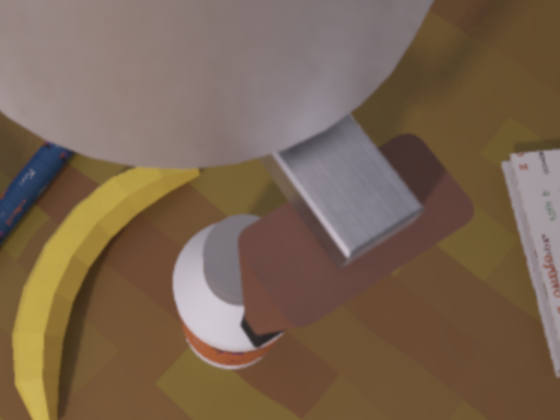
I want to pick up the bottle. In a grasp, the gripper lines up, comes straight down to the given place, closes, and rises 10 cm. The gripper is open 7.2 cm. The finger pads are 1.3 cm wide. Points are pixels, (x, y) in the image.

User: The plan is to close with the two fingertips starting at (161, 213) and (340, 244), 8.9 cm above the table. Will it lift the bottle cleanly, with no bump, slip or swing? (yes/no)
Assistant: no
